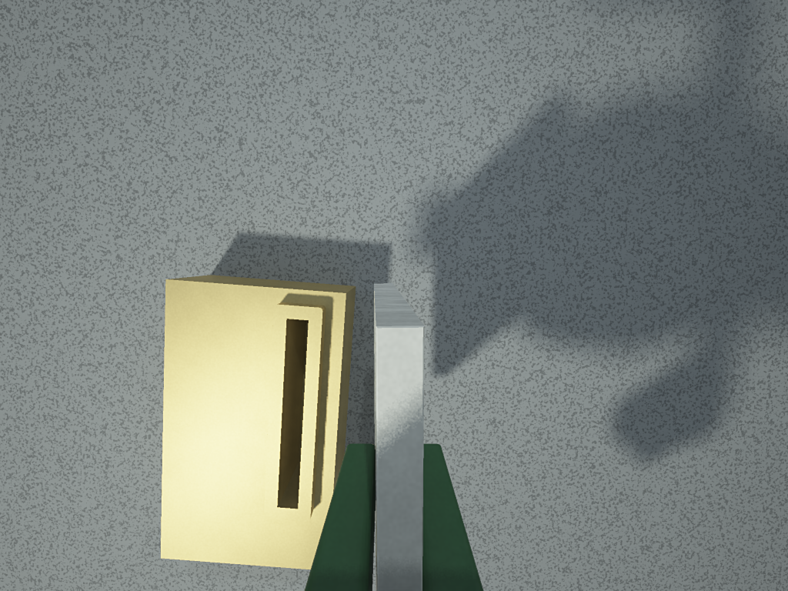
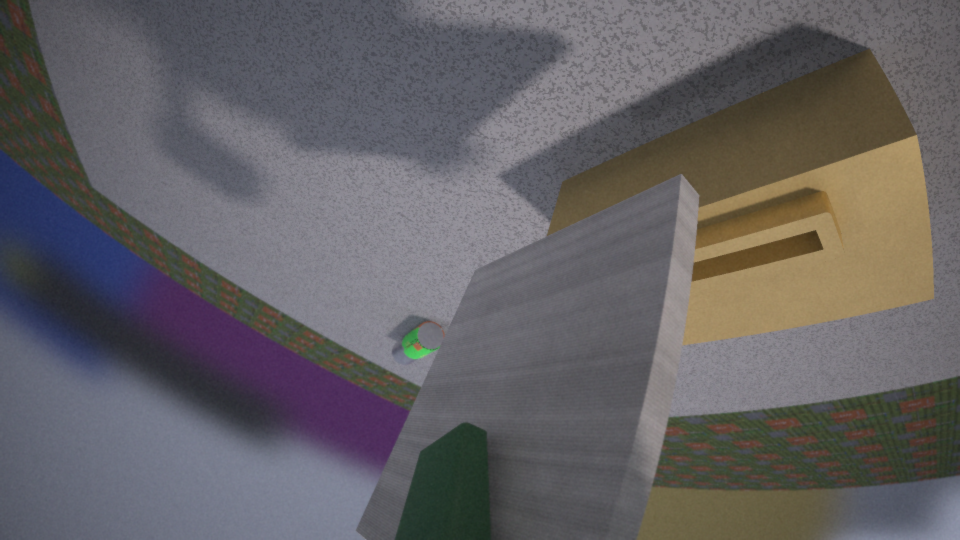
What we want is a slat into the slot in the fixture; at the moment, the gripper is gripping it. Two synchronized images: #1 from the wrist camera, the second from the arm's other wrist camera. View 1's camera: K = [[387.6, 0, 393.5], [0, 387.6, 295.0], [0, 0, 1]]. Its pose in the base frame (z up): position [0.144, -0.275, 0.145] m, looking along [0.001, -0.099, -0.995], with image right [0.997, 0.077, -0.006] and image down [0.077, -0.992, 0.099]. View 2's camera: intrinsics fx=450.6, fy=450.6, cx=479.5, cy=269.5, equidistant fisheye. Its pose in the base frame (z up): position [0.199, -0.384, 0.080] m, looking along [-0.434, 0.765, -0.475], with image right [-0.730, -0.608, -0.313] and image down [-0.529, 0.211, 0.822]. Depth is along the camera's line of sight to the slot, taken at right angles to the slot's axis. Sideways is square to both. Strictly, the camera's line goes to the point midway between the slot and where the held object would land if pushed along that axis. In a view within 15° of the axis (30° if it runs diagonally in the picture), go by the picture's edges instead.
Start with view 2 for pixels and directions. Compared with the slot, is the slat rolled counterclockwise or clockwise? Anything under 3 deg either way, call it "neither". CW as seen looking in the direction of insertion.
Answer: Counterclockwise
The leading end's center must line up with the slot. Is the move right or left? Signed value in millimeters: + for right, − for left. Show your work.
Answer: Leading end at (566, 238), slot at (692, 272)
Gap along the axis ≈ 6.7 mm
Pushed straight in, it lands at (571, 217)
Its miss has a component of 128.4 px left
Scale that way ≈ 3.94 px/mm
Offset = 128.4 / 3.94 = 32.6 mm
Final answer: 32.6
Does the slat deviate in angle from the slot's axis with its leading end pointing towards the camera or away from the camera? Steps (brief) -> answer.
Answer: If it were straight, the slat would be seen about 54° from end-on
It's seen about 52° from end-on
Its rear end leans 54 - 52 = 2° towards the camera, so its leading end points away from the camera
Final answer: Away
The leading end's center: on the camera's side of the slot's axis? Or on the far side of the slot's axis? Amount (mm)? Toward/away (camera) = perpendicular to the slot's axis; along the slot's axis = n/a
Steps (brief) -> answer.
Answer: View 2: leading end at (566, 238), slot at (692, 272)
View 1: leading end at (383, 385), slot at (292, 416)
Let g be the gap along the axis, d the offset away from view 2's camera, and s the offset to the right in view 2
s ≈ -32.5 mm
In view 2 it looks -5.5 mm out along the axis: 0.83 g + 0.55 d + 0.09 s = -5.5
In view 1 it looks 20.0 mm across the axis (right is positive): -0.99 d - 0.17 s = 20.0
Solving: g = 6.6 mm, d = -14.6 mm
Final answer: Camera's side, 14.6 mm
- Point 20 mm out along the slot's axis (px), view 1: (275, 442)
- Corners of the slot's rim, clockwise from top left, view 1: (286, 318), (308, 320), (298, 509), (277, 507)
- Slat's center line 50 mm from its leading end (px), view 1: (390, 464)
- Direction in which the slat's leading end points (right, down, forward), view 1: [-0.06, -0.10, 0.99]
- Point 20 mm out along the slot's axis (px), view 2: (685, 341)
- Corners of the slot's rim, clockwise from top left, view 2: (582, 289), (815, 229), (823, 249), (597, 302)
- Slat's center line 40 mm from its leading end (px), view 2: (509, 397)
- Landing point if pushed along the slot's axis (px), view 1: (384, 379)
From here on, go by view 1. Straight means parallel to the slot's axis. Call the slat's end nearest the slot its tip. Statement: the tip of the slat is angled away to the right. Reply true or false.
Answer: false
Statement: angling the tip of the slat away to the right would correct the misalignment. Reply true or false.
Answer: true
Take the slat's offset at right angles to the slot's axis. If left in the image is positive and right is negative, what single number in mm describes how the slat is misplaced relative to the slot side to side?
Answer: -25.1 mm
